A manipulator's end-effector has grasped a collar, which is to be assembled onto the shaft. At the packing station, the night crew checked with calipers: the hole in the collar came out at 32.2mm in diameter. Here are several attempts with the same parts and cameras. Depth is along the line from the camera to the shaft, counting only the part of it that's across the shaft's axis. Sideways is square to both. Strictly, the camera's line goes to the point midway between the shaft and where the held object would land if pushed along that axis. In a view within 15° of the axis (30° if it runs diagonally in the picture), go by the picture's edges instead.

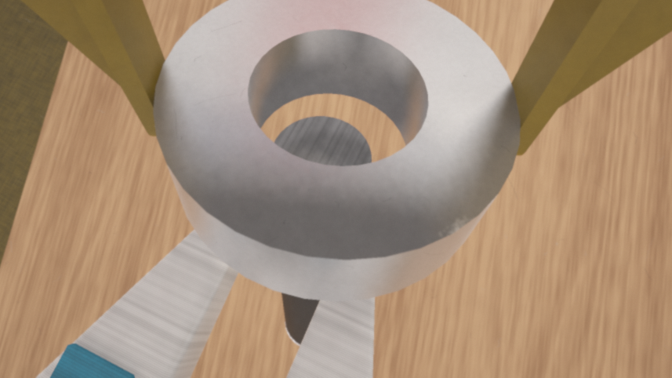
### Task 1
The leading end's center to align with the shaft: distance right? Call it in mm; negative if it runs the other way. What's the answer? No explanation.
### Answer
-2.1

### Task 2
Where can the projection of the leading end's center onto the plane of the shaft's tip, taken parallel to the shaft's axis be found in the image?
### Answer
x=329, y=171

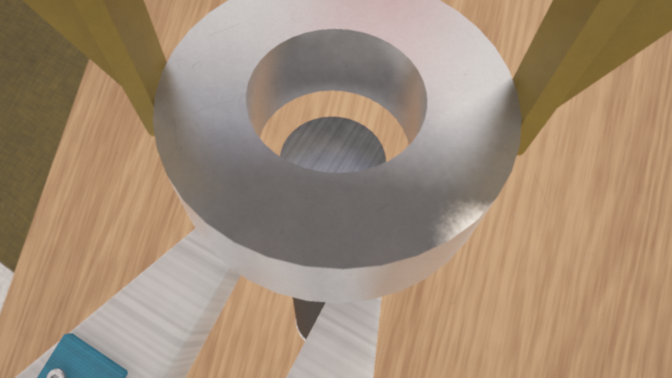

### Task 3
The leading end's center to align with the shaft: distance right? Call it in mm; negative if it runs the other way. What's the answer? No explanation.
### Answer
0.0

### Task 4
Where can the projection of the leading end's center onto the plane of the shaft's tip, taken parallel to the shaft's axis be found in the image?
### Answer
x=332, y=159

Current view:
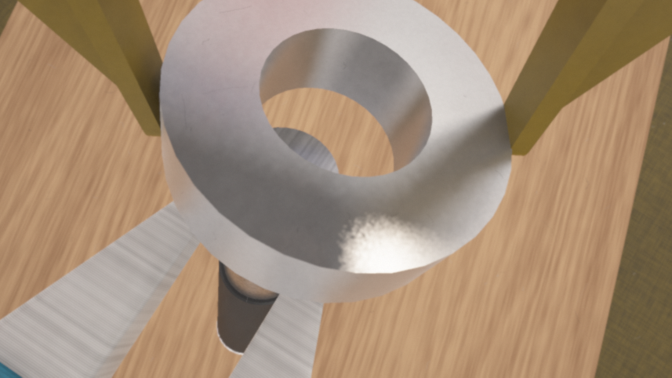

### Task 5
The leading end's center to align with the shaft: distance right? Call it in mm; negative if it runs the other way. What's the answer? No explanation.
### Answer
-5.9

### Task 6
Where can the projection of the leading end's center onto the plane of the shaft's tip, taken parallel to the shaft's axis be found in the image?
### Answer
x=319, y=156

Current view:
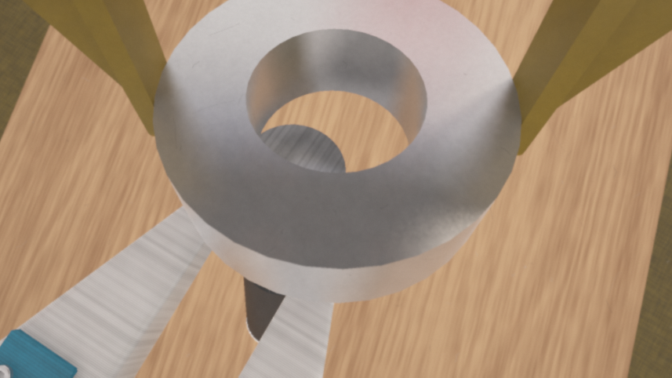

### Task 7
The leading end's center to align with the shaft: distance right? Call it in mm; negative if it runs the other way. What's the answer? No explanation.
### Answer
-7.5

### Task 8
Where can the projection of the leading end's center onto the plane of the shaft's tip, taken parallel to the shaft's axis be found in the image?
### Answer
x=328, y=169

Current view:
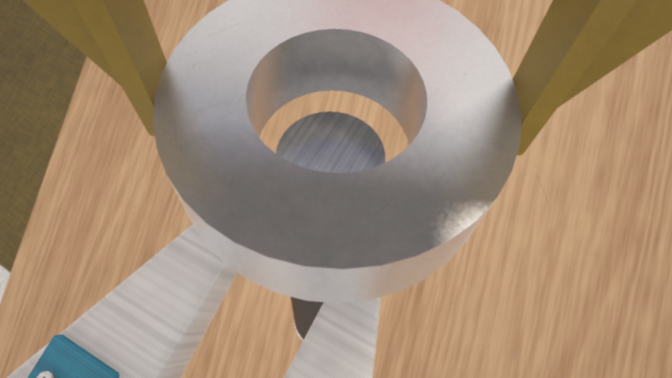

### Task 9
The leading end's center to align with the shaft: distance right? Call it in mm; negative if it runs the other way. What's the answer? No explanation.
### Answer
-0.5

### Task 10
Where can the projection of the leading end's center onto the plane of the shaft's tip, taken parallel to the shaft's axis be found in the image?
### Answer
x=333, y=152

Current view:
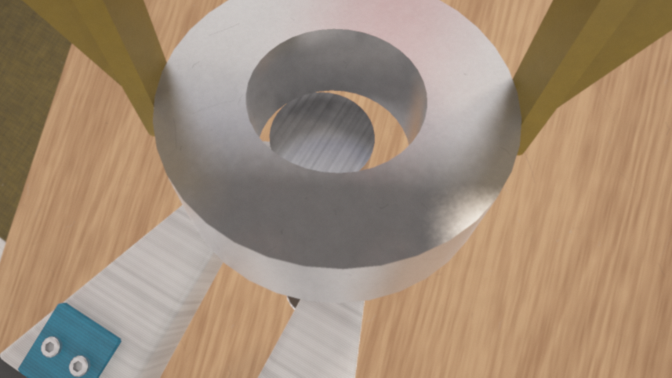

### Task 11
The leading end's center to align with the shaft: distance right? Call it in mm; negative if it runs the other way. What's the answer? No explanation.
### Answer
-2.6

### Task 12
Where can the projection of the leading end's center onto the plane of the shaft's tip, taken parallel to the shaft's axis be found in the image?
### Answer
x=332, y=156

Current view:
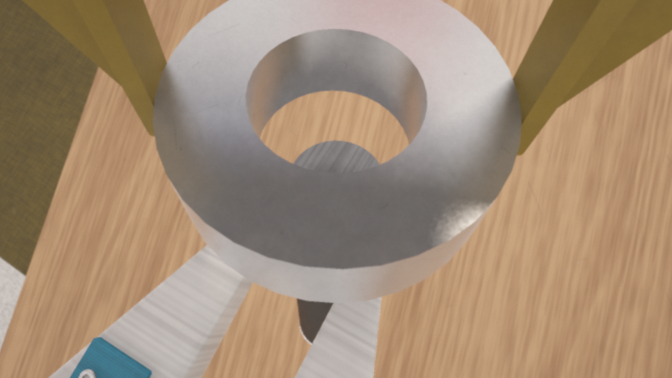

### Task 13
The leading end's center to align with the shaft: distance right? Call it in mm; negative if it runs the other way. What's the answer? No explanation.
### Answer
1.1

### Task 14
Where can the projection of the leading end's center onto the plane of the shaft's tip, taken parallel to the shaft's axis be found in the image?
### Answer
x=331, y=186

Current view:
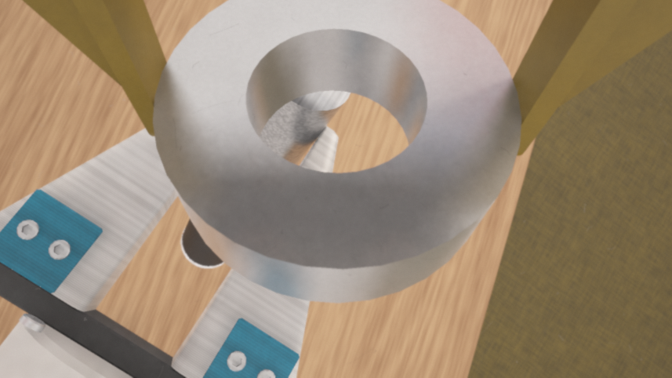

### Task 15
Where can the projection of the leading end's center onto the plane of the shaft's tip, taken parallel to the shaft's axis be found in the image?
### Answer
x=310, y=176
